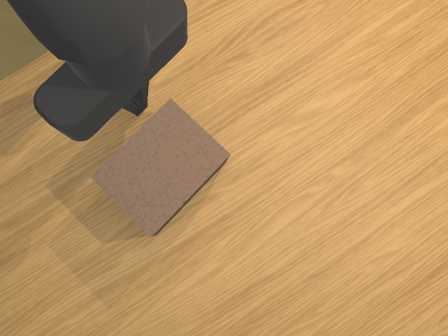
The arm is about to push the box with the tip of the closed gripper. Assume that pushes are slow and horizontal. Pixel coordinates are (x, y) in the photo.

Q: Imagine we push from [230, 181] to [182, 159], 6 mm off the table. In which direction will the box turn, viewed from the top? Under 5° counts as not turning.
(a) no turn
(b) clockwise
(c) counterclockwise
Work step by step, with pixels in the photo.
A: In the photo, it goes mostly left.
The center of mass is at [163, 170].
The push's line passes above the center of mass.
Pushing left, above the center of mass, turns it counterclockwise.
Answer: c
